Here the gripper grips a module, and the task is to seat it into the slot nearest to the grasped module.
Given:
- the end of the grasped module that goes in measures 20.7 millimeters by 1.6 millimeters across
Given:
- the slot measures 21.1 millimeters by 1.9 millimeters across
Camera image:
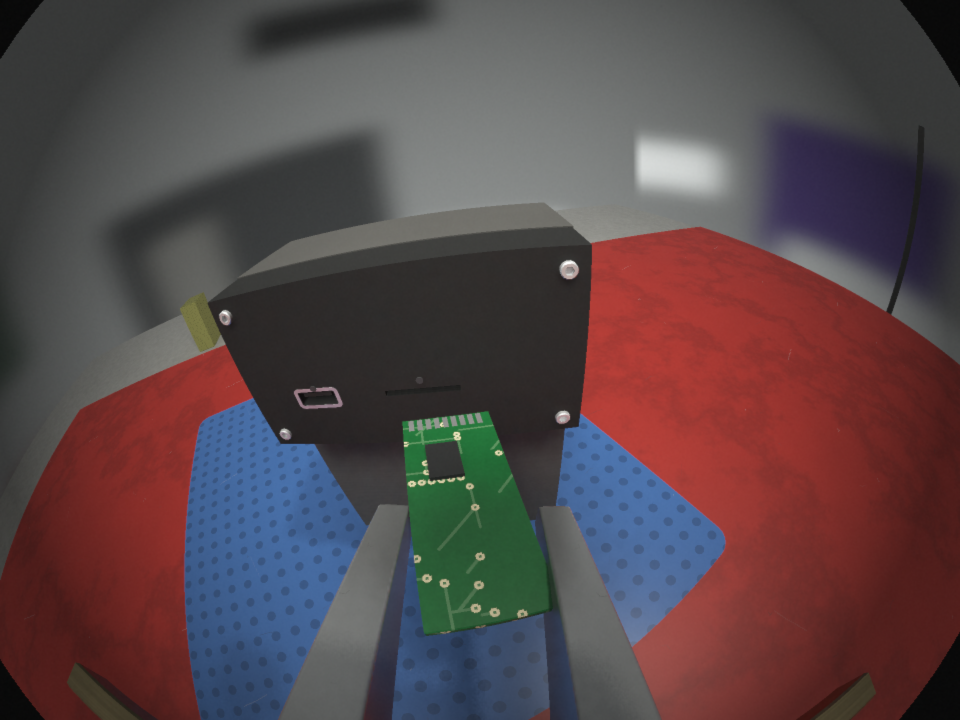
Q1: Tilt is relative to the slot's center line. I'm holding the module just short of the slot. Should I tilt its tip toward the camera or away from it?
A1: Toward the camera.
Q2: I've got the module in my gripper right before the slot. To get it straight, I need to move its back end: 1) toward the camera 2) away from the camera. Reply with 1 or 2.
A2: 2
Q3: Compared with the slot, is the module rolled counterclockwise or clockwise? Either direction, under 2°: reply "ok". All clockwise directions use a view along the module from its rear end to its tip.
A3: clockwise
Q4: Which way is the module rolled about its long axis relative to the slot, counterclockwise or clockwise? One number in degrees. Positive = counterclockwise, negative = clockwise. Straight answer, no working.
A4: -7
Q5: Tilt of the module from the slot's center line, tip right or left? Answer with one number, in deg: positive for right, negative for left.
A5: -10
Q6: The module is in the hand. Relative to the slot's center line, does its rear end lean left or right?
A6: right
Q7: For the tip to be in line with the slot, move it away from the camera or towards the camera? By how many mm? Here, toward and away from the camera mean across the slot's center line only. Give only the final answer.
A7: away, 2 mm
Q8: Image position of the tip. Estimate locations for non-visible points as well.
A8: (445, 418)
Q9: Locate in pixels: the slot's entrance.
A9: (422, 390)
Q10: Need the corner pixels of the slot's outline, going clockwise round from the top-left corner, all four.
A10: (384, 391), (460, 384), (461, 390), (386, 396)
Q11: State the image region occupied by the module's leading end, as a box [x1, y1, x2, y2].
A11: [402, 410, 487, 426]
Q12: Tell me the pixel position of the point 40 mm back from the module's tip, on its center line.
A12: (481, 570)
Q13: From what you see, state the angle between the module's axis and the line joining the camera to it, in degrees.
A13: 40°
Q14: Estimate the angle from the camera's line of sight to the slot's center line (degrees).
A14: 40°
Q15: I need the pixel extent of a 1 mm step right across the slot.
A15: 3.7
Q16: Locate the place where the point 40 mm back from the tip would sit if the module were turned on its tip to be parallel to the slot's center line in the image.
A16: (434, 580)
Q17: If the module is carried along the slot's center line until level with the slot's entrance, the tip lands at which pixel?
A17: (448, 387)
